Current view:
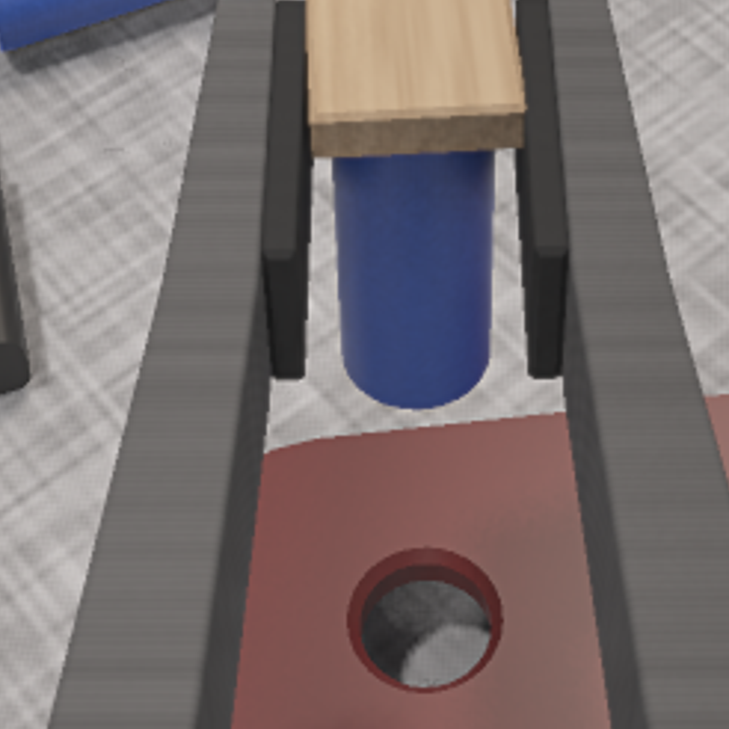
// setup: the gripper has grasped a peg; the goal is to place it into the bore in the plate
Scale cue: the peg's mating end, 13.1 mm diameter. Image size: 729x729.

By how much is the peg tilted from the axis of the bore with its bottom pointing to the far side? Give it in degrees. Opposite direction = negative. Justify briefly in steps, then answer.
Bottom at (415, 348)
30 mm back along its center line: (412, 106)
If it were straight, that would be at (399, 126)
The difference has a component of 20.3 px to the far side
At about 9.72 px/mm, that's 20.3 / 9.72 = 2.1 mm
Its back end leans asin(2.1 / 30) = 4° that way, so its bottom points to the near side
Final answer: -4

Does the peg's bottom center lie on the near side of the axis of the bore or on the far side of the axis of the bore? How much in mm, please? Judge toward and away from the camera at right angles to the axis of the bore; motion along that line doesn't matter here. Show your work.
Bottom at (415, 348), bore at (424, 618)
Gap along the axis ≈ 44.7 mm
Pushed straight in, it lands at (433, 597)
Its miss has a component of 20.3 px to the far side
Scale that way ≈ 9.02 px/mm
Offset = 20.3 / 9.02 = 2.3 mm
Final answer: Far side, 2.3 mm

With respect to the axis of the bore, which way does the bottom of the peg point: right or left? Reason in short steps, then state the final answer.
Bottom at (415, 348)
30 mm back along its center line: (412, 106)
If it were straight, that would be at (399, 126)
The difference has a component of 14.8 px right
At about 12.83 px/mm, that's 14.8 / 12.83 = 1.2 mm
Its back end leans asin(1.2 / 30) = 2° that way, so its bottom points left
Final answer: Left

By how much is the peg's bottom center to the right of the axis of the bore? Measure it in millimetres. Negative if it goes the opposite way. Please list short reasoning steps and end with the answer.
Bottom at (415, 348), bore at (424, 618)
Gap along the axis ≈ 44.7 mm
Pushed straight in, it lands at (433, 597)
Its miss has a component of 10.5 px right
Scale that way ≈ 9.71 px/mm
Offset = 10.5 / 9.71 = 1.1 mm
Final answer: 1.1

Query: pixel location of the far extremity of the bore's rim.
(420, 558)

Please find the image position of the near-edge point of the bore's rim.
(429, 681)

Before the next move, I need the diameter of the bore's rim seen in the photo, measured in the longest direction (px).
132 px

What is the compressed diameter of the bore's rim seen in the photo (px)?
122 px

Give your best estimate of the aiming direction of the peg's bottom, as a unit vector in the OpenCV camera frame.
[0.03, 0.76, 0.65]

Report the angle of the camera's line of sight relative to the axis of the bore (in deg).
27°
